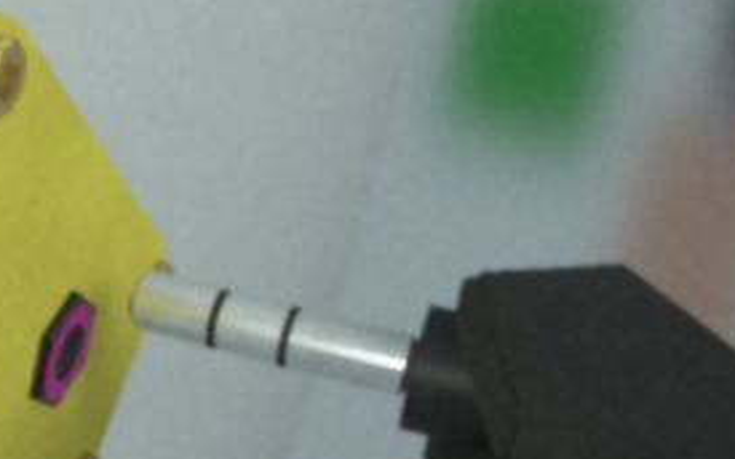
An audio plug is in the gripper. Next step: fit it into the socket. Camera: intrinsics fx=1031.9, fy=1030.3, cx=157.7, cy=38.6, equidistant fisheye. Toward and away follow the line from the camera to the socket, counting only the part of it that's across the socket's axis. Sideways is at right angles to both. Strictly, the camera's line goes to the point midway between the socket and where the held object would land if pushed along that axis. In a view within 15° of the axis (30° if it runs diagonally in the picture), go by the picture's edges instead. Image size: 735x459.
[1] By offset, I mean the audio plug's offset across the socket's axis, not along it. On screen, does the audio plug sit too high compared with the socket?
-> Yes
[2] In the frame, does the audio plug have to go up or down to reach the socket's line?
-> It has to go down in the frame.
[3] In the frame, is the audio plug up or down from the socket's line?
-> It's up from the line in the frame.
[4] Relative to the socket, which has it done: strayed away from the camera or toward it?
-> away
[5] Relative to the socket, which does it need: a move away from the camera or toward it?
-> toward
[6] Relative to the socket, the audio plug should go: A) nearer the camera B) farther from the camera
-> A
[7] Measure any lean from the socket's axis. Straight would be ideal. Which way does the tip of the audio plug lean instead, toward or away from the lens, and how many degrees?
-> Away from the lens, 3°
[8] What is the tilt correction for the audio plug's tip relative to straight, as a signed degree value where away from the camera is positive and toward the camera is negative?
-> -3°
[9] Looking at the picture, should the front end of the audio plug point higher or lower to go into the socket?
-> higher
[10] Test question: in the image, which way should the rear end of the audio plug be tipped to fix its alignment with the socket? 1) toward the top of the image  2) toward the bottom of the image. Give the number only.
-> 2
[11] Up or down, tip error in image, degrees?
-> Down 3°
